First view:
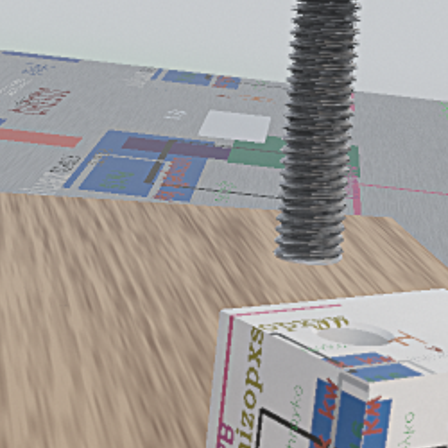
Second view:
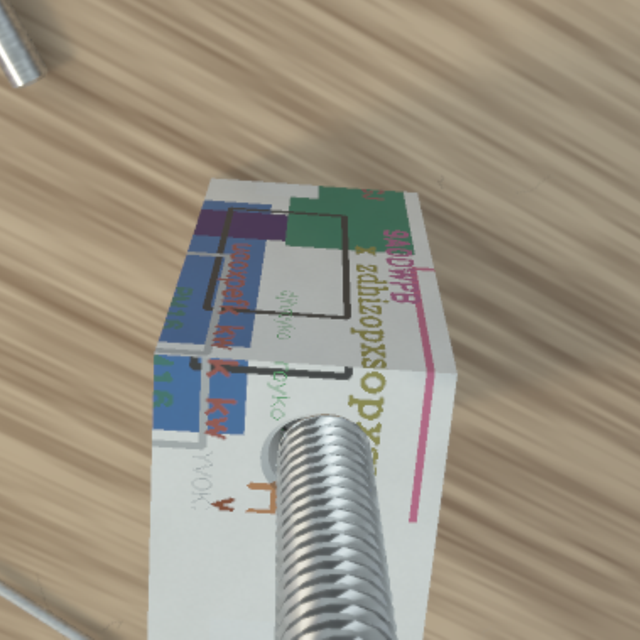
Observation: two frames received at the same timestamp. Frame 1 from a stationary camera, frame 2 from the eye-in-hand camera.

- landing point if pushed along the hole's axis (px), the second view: (324, 389)
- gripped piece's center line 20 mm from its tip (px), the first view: (316, 139)
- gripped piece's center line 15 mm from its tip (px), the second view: (329, 534)
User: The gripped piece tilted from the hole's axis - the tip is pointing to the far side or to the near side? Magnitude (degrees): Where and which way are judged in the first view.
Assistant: 1.3° to the near side
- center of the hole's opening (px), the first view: (353, 333)
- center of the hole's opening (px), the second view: (312, 459)
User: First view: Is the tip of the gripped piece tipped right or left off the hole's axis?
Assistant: right
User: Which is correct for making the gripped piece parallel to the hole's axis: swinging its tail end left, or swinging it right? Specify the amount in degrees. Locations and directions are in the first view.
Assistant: 2.4° right
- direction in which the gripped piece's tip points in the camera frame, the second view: [-0.05, -0.30, 0.95]
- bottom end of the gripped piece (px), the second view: (324, 452)
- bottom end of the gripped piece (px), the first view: (307, 257)
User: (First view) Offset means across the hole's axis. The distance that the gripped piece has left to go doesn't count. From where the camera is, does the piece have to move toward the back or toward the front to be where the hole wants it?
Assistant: back
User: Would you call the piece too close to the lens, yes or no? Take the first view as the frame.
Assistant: Yes
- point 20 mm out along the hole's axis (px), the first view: (367, 222)
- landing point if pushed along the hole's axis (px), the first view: (298, 337)
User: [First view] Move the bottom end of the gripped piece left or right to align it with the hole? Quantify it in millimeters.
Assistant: 9 mm right
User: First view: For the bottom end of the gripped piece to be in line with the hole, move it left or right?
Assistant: right
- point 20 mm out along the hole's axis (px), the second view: (309, 561)
